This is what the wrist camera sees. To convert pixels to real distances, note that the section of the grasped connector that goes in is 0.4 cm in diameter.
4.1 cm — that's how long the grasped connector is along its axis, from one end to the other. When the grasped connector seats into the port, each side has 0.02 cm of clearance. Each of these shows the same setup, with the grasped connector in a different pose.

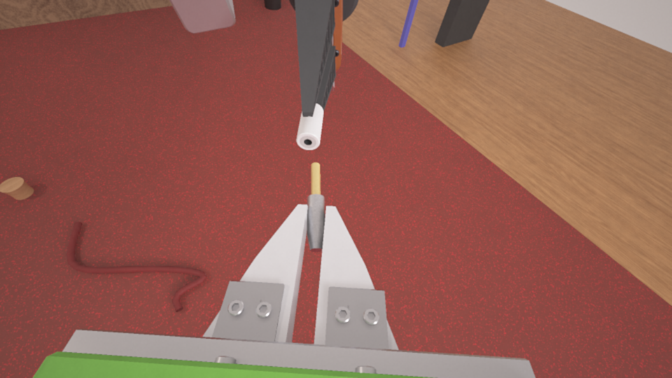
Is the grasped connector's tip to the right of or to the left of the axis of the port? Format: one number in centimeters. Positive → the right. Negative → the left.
0.50

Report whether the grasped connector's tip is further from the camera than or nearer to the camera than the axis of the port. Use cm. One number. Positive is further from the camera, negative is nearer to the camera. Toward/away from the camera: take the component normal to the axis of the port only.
-0.41

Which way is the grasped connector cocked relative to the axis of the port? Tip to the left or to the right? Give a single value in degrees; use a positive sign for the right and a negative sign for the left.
-6

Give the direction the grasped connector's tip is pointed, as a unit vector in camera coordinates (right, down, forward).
[-0.04, -0.86, 0.51]

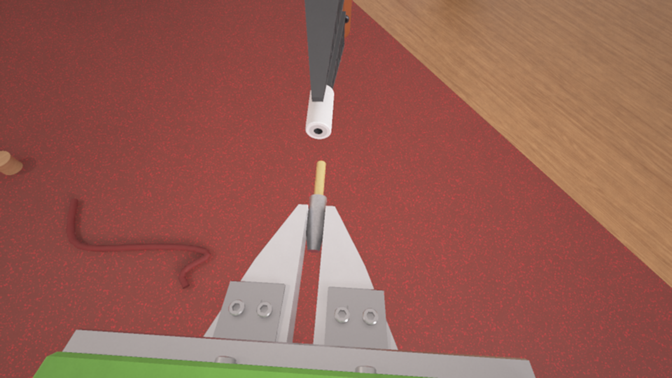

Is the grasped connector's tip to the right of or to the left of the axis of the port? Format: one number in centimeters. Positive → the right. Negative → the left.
0.28

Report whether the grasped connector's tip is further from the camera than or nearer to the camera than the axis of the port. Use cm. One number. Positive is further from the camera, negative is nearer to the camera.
0.42

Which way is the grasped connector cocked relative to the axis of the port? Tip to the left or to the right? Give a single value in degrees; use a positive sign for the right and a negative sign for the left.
0

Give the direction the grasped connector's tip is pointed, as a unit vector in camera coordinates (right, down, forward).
[0.06, -0.89, 0.45]

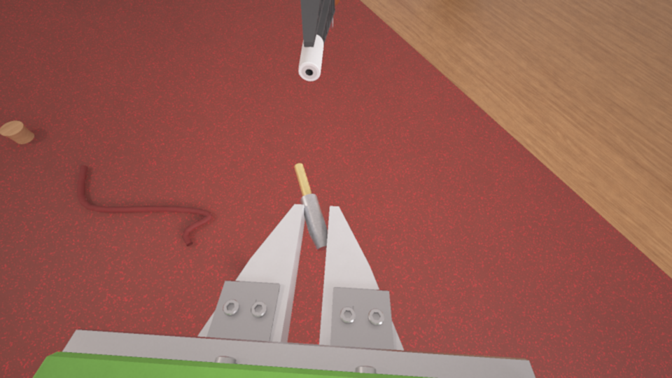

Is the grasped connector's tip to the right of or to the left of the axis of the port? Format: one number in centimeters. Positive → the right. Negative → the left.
0.09

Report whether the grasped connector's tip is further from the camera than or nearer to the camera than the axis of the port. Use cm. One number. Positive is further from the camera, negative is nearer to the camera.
0.39

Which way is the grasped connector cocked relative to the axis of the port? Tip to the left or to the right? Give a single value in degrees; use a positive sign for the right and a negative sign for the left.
-19

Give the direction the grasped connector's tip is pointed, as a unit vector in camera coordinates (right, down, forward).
[-0.29, -0.84, 0.47]
